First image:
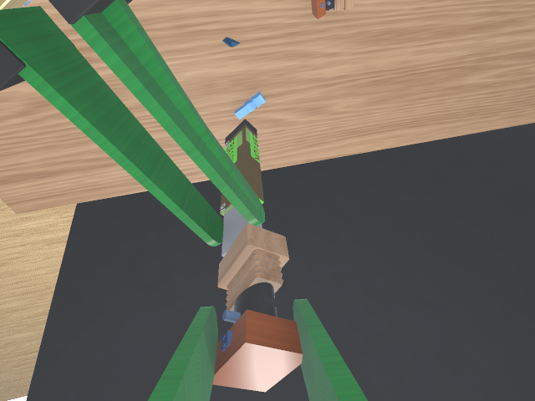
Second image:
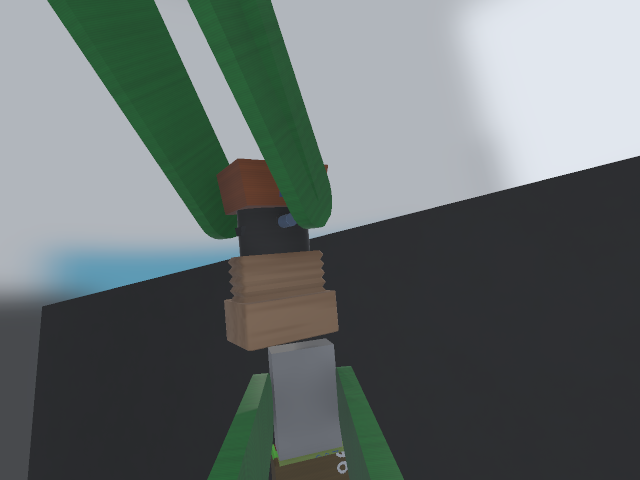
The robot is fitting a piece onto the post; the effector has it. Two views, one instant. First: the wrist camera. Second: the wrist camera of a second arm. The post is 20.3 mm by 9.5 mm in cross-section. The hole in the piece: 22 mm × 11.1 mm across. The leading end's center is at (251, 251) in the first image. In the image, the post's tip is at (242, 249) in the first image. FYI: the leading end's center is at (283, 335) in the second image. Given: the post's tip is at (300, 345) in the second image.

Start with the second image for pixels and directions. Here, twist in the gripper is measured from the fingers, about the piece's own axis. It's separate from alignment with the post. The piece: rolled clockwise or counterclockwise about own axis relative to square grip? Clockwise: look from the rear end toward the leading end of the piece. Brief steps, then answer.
Across its leading end, its midline runs from (236, 345) to (323, 326)
Square in the fingers, that would run from (253, 348) to (306, 325)
So it's rolled about 31° clockwise
So: clockwise

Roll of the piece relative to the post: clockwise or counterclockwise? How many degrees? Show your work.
Across its leading end, its midline runs from (236, 345) to (323, 326)
Matched to the post, that would run from (233, 342) to (329, 329)
So it's rolled about 17° counterclockwise
So: 17 degrees counterclockwise

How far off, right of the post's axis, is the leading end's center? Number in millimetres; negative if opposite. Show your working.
Leading end at (283, 335), post at (300, 345)
Gap along the axis ≈ 3.8 mm
Pushed straight on, it lands at (283, 347)
Its miss has a component of 16.3 px left
Scale that way ≈ 3.05 px/mm
Offset = 16.3 / 3.05 = 5.3 mm
So: -5.3

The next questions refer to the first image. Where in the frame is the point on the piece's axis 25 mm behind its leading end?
(253, 295)

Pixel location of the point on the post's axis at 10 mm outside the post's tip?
(242, 265)

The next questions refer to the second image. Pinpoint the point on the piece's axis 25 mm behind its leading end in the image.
(277, 259)

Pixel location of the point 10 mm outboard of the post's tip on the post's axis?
(297, 315)

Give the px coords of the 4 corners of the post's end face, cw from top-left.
(267, 346), (325, 338), (333, 344), (271, 353)

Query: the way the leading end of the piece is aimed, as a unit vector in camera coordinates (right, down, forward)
[0.08, 1.00, -0.04]

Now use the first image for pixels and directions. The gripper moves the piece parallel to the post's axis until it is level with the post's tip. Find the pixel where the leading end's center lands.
(251, 245)
